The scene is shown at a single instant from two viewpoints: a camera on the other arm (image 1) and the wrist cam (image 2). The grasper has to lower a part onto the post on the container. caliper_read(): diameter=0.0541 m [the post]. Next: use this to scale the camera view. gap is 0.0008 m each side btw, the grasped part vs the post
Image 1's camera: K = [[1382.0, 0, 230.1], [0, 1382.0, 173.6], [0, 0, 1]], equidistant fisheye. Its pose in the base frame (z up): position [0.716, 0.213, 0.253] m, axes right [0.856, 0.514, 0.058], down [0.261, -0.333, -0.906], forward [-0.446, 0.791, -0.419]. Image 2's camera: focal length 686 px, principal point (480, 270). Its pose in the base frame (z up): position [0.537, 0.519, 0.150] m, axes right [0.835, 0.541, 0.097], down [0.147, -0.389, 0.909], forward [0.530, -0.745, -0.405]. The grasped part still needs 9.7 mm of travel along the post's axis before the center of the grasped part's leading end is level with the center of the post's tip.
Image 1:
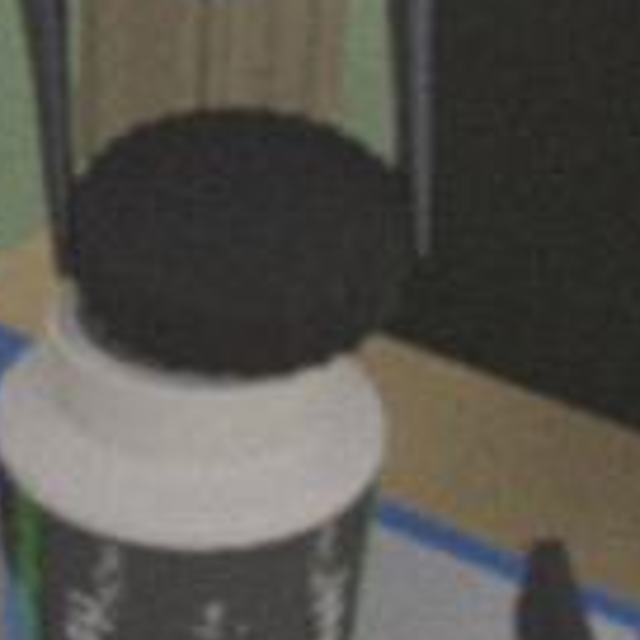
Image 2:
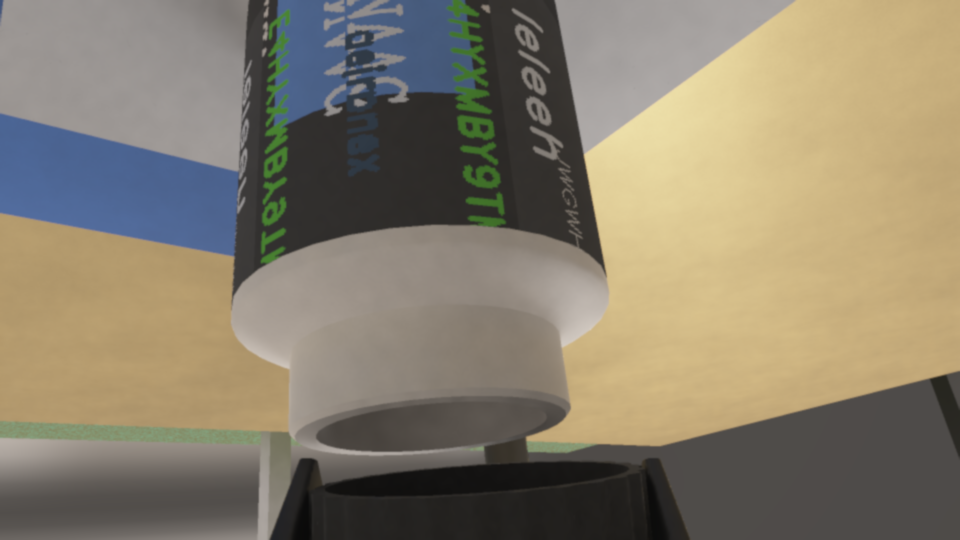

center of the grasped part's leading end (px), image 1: (238, 262)
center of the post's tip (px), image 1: (194, 312)
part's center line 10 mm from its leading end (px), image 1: (241, 220)
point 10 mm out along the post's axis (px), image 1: (196, 264)
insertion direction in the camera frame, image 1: [-0.06, 0.91, 0.42]
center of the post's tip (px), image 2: (433, 430)
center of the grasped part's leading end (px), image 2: (477, 476)
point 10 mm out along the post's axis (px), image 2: (436, 483)
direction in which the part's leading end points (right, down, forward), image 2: [-0.07, -0.98, 0.20]
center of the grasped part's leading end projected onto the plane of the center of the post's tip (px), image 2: (472, 424)
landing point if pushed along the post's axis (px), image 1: (235, 308)

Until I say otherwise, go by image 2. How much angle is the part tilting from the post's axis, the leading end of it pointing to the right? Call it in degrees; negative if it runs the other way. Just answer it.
1

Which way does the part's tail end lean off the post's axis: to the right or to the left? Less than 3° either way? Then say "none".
none

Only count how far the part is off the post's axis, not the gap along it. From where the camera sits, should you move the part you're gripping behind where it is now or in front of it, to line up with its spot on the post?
Behind

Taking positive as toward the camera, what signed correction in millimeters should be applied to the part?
-2.2 mm

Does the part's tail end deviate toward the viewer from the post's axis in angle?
no

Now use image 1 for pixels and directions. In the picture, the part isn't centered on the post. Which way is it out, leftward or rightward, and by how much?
Rightward, 7.6 mm

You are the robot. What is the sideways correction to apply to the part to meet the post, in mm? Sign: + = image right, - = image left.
-7.6 mm

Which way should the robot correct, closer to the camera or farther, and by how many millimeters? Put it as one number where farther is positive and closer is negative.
-2.5 mm
